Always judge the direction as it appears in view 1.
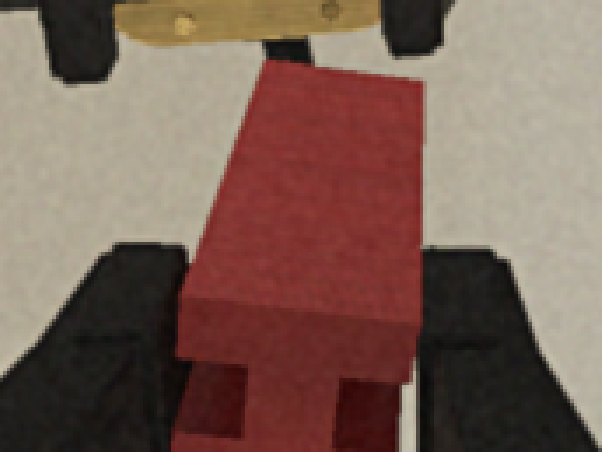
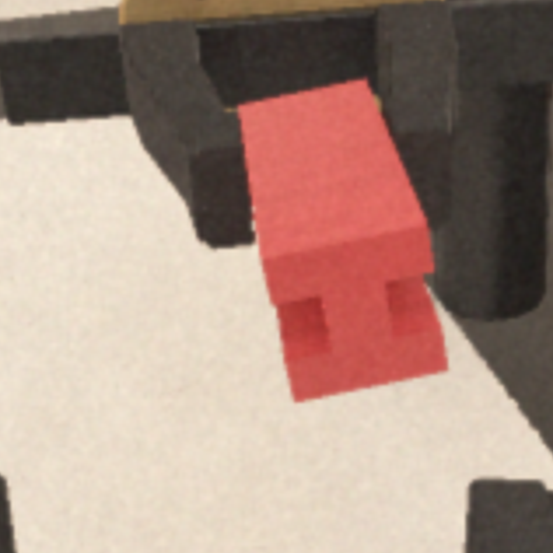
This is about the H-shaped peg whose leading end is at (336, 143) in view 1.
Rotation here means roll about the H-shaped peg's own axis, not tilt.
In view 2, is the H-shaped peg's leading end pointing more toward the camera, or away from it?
toward
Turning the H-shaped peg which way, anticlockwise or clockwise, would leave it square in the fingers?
anticlockwise
